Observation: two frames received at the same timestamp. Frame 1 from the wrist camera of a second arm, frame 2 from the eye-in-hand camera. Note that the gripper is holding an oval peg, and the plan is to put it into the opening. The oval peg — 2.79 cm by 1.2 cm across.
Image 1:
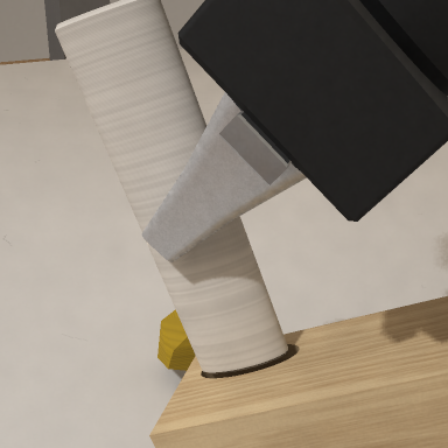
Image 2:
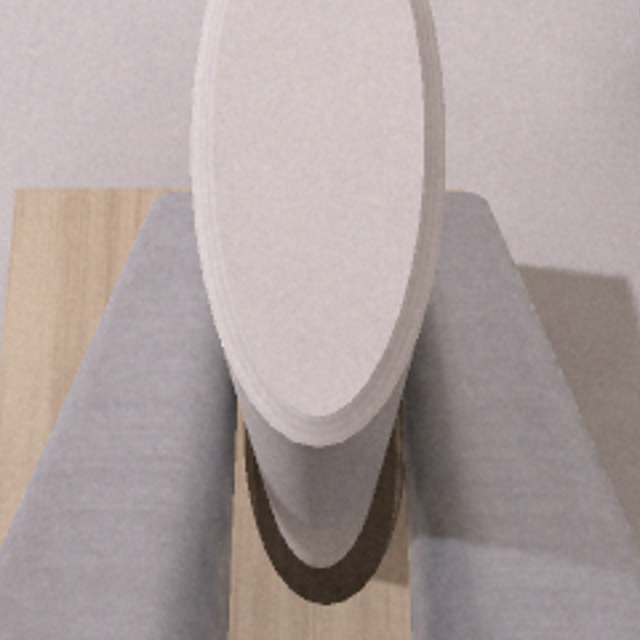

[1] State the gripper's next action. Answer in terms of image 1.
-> It's lined up and straight, so push it straight in.
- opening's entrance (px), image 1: [249, 361]
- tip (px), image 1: [245, 361]
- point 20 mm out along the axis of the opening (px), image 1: [225, 302]
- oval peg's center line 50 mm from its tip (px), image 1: [182, 204]
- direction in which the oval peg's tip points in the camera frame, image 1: [0.29, 0.86, 0.42]
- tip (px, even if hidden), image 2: [320, 406]
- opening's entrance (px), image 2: [325, 417]
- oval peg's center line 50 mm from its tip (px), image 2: [319, 312]
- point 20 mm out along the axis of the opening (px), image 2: [326, 386]
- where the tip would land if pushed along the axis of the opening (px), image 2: [320, 406]
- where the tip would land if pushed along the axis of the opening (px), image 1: [246, 362]
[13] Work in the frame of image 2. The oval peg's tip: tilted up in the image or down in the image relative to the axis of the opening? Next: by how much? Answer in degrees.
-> 0 degrees
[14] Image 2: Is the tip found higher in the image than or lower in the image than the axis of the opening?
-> higher
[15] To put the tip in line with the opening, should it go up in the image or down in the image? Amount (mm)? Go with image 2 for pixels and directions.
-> down, 1.0 mm
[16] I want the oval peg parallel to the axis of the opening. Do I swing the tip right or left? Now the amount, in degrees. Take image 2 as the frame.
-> 0 degrees
